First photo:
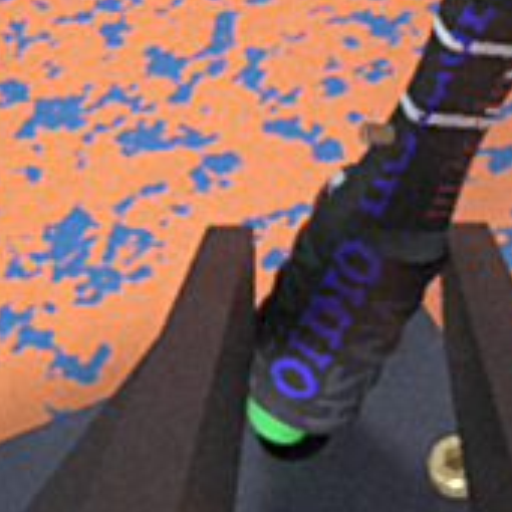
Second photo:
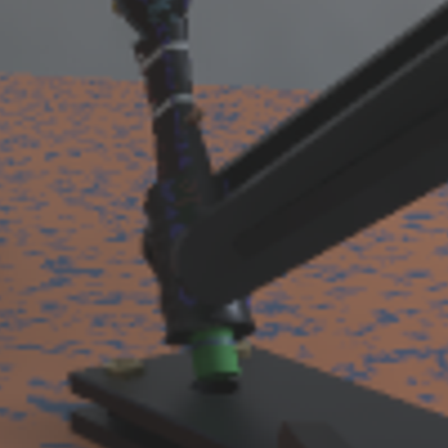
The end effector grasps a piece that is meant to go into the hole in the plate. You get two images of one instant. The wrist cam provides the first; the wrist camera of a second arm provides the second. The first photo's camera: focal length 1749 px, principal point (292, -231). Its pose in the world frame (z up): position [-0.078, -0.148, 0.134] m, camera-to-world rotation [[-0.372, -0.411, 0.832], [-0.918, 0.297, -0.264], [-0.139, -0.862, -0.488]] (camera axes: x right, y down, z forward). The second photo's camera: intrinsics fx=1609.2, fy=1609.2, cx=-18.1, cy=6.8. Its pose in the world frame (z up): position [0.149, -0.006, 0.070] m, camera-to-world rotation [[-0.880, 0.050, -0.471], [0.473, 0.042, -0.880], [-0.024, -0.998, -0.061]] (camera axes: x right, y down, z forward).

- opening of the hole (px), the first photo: (295, 429)
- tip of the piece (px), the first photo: (276, 416)
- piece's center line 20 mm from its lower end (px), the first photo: (365, 257)
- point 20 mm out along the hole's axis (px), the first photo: (262, 265)
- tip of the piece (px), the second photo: (217, 376)
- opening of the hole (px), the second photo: (215, 386)
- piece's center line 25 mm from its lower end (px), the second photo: (186, 191)
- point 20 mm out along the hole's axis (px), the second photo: (213, 232)
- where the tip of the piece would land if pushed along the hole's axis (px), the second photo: (217, 389)
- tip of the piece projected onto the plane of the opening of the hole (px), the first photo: (279, 429)
